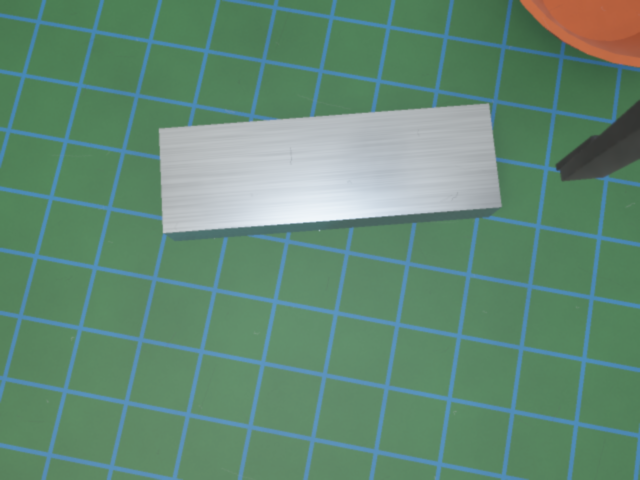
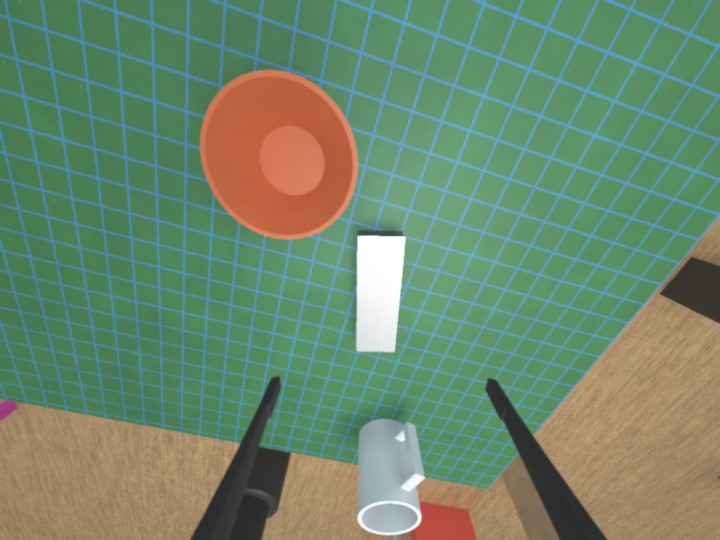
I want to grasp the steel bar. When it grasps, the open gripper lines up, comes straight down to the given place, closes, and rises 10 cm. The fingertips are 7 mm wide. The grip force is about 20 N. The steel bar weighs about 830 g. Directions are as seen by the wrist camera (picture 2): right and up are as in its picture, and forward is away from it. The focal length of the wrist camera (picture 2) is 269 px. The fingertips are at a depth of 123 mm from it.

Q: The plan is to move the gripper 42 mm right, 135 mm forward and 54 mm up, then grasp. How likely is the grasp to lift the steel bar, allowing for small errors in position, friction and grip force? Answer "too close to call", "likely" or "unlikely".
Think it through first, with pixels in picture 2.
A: Open fingertips: (366, 267) and (464, 268)
Their height above the table: 12 mm
Way in: a finger hits the steel bar at (365, 274).
Answer: unlikely
